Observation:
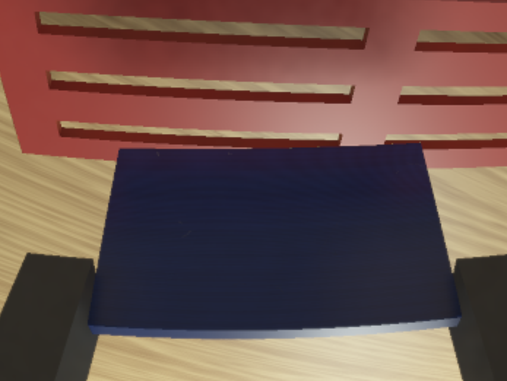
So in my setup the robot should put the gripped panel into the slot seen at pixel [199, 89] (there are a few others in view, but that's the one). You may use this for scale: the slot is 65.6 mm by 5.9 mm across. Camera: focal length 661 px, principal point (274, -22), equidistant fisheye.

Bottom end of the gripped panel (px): (270, 153)
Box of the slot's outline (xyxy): [45, 70, 355, 103]
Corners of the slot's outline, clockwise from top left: (45, 70), (355, 85), (350, 103), (49, 89)
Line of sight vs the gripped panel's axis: 48 deg
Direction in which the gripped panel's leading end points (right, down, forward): [-0.02, -0.54, 0.84]

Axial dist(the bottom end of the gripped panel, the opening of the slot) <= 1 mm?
No
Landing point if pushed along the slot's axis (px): (268, 116)

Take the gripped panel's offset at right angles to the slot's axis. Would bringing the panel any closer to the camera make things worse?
No

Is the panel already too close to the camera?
No

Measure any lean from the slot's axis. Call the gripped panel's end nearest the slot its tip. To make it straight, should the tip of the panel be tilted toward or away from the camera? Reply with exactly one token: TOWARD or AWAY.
TOWARD

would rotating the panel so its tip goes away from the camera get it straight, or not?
no

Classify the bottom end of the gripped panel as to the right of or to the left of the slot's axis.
Right

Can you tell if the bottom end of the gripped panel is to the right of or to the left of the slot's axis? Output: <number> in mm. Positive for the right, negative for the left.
15.0

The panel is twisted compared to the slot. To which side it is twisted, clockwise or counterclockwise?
Counterclockwise

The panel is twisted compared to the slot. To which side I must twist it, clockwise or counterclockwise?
Clockwise
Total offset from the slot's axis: 17.3 mm
